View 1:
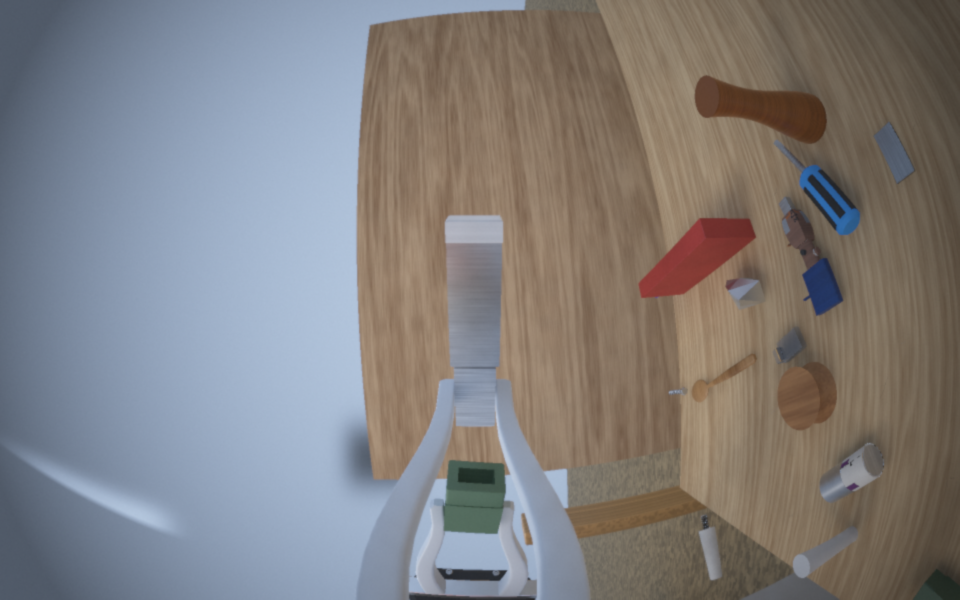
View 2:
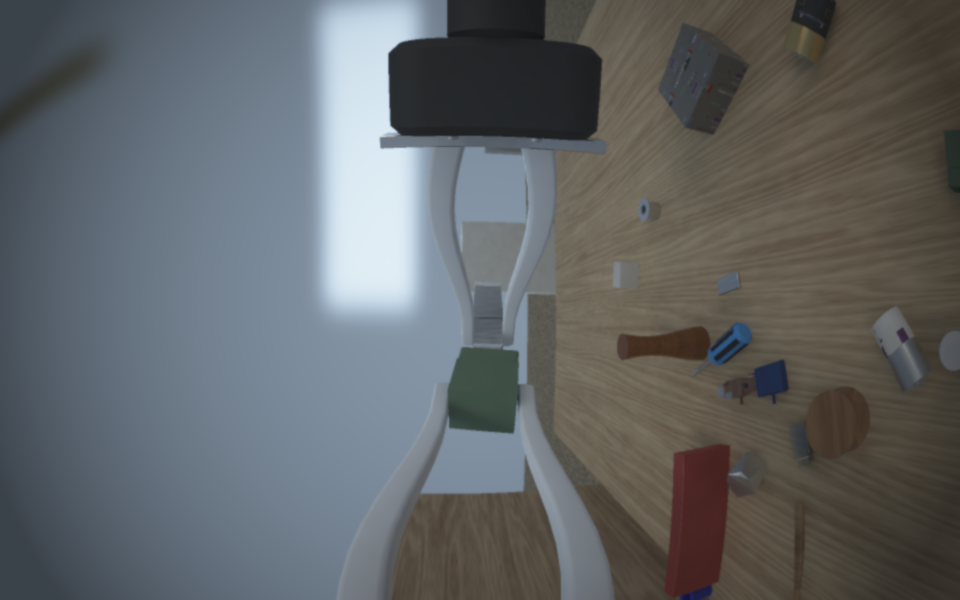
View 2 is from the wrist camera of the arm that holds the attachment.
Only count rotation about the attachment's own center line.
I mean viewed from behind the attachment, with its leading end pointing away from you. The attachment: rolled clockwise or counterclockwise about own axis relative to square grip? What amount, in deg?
1° clockwise

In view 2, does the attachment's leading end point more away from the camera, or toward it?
away
